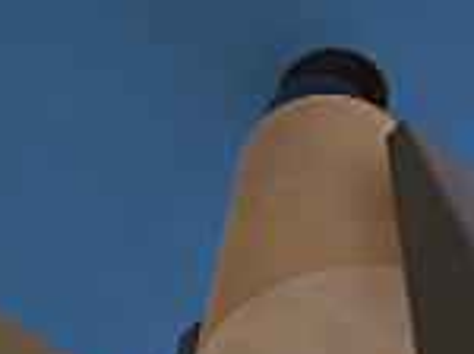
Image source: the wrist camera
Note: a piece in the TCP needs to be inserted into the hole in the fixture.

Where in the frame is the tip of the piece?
(316,118)
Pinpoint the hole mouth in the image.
(332,98)
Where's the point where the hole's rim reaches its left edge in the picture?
(280,104)
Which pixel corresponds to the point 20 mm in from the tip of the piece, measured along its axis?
(331,220)
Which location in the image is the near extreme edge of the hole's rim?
(327,52)
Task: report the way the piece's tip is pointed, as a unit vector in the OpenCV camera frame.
[-0.05, -0.50, 0.86]
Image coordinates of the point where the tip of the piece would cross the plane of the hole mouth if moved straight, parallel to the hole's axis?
(314,97)
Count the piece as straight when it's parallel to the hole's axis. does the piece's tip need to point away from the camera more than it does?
yes
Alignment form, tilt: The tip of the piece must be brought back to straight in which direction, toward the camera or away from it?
The tip must be brought back 2.1° away from the camera.
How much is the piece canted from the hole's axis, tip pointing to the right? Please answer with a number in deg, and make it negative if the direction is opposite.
-1.2
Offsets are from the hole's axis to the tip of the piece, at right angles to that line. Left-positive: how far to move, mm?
-2.1 mm
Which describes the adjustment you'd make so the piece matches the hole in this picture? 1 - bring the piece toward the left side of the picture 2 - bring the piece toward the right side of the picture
2
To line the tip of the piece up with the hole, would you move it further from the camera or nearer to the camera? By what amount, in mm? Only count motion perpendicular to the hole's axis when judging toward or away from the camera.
0.3 mm further
